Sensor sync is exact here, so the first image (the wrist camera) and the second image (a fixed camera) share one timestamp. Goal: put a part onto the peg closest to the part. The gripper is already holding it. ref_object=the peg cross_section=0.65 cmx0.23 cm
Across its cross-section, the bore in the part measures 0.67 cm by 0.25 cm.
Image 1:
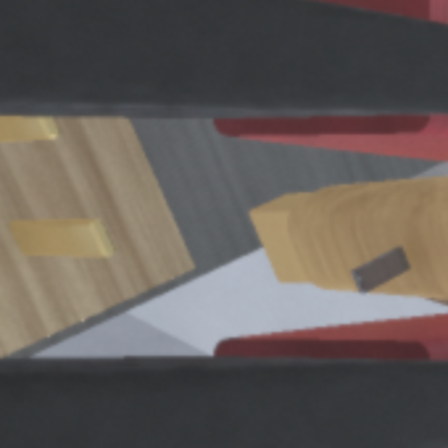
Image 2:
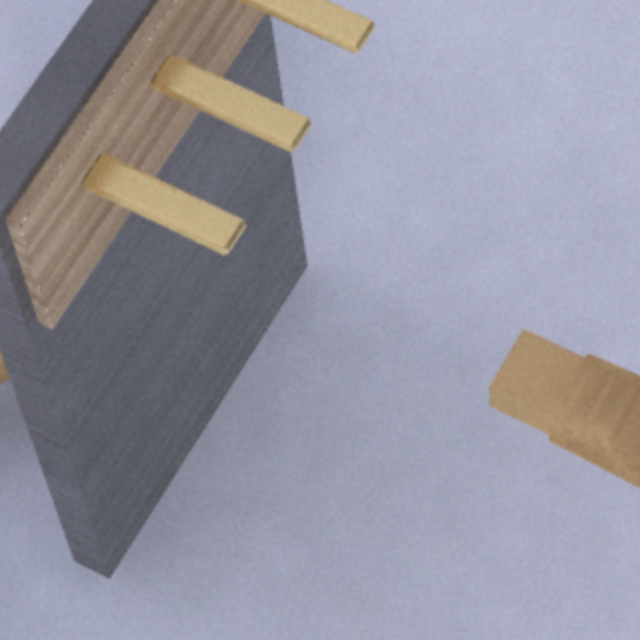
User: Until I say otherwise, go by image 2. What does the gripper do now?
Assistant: It's lined up and straight, so slide it straight on.
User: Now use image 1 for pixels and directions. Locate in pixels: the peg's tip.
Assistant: [104, 237]
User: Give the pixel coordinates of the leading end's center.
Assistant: [284, 237]
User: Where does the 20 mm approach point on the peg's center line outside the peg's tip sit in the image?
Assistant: [176, 237]
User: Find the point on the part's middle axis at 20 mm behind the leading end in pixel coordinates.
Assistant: [376, 237]
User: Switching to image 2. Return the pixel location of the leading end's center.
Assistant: [506, 367]
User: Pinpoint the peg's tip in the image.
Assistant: [236, 238]
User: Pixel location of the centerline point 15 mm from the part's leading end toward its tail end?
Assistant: [595, 409]
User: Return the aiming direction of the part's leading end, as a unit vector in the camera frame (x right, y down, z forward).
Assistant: [-0.89, -0.39, 0.22]
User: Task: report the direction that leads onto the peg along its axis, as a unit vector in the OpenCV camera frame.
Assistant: [-0.89, -0.40, 0.22]
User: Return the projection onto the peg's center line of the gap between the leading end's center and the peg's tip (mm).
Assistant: 46
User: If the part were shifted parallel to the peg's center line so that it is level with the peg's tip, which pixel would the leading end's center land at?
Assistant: [236, 238]
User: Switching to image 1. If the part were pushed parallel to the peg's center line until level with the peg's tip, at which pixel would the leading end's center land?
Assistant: [103, 237]
